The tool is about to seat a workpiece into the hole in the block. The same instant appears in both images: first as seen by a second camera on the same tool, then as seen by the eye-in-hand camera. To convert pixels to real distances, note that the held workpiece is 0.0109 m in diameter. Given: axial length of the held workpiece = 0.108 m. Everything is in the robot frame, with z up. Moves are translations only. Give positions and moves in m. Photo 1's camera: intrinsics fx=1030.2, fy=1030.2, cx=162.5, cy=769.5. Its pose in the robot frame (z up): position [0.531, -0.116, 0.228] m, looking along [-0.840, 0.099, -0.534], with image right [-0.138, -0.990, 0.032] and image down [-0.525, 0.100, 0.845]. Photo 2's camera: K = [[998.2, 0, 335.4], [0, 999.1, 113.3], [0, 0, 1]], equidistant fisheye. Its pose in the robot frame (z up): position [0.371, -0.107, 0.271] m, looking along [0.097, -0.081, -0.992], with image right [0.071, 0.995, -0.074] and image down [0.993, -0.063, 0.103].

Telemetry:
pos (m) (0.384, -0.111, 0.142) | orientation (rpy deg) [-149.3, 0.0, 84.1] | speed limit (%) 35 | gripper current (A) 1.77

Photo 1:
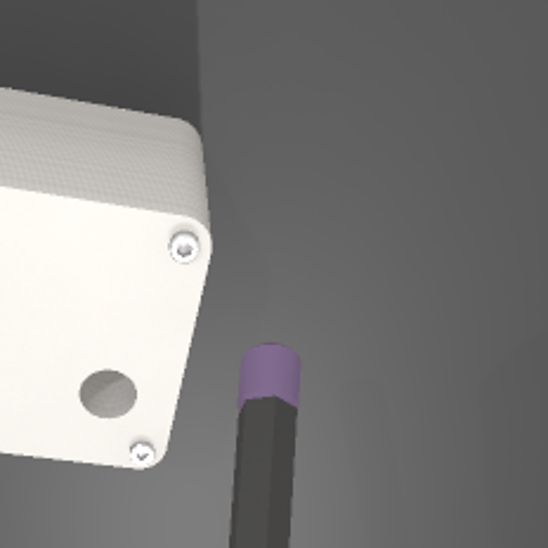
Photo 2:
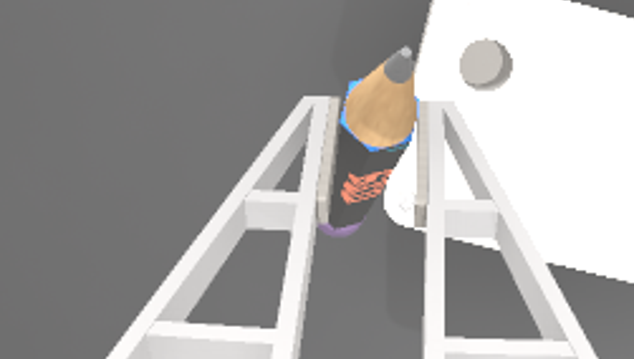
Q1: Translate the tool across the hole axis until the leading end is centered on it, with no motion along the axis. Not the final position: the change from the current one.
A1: (-0.027, 0.035, 0.000)
